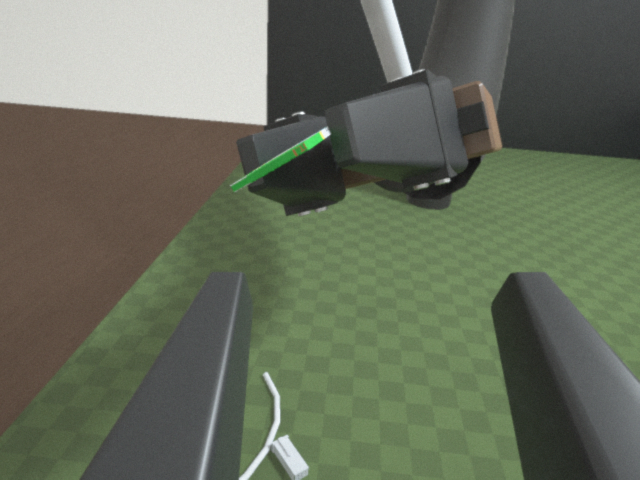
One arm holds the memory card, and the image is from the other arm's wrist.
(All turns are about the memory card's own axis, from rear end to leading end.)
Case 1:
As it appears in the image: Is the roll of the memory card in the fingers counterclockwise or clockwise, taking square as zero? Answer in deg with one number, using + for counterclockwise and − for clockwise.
12
